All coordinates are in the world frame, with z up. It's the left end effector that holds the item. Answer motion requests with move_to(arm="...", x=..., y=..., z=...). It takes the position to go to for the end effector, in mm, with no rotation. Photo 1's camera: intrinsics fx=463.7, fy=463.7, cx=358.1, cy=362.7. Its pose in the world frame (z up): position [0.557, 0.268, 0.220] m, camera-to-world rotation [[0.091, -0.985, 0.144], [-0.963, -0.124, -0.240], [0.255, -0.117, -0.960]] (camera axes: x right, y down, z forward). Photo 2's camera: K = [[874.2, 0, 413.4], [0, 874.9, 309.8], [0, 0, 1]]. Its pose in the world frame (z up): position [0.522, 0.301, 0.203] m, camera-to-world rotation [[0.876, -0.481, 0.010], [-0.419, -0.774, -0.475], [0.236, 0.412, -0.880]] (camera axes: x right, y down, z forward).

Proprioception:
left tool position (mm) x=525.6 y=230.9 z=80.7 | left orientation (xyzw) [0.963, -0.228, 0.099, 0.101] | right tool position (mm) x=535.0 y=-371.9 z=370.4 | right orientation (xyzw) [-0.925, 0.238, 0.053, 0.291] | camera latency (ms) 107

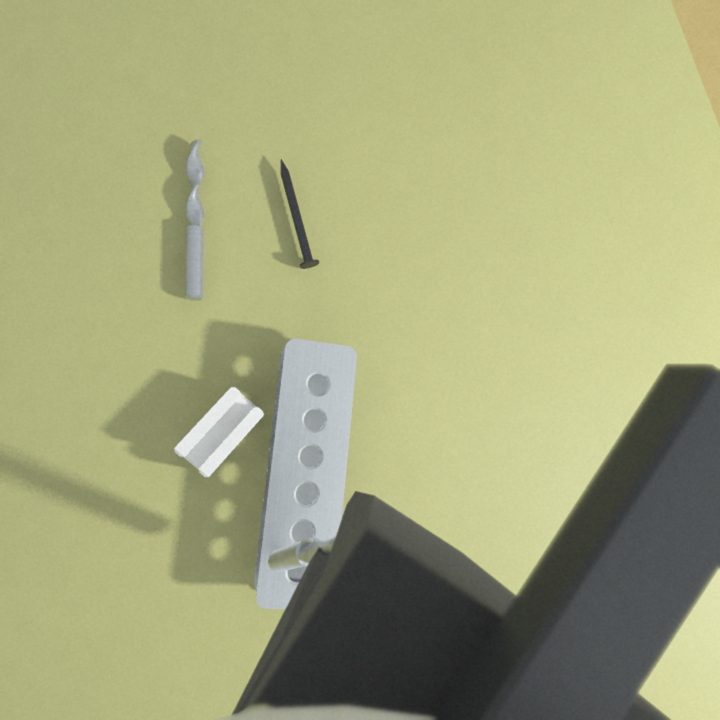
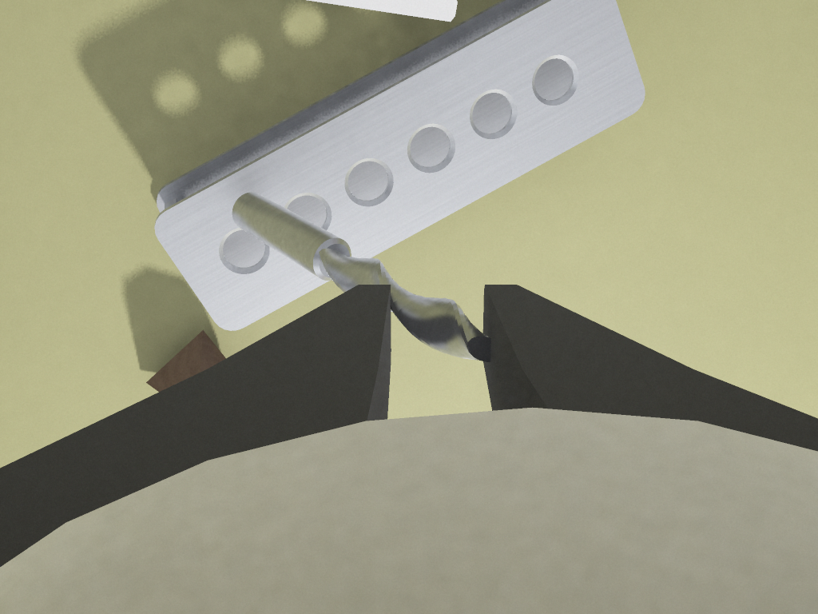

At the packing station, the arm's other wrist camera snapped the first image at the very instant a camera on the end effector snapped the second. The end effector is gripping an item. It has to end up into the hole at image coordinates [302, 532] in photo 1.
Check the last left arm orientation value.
[0.963, -0.228, 0.099, 0.101]
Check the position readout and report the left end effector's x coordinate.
525.6 mm
